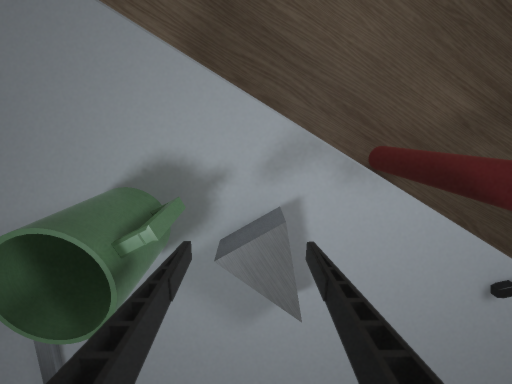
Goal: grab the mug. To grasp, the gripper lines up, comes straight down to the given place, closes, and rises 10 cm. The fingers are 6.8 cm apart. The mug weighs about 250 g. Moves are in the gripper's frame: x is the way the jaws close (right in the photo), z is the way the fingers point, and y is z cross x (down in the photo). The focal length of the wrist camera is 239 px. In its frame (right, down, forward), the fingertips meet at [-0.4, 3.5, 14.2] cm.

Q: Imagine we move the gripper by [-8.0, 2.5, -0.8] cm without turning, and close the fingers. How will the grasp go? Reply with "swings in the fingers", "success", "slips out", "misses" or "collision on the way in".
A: misses
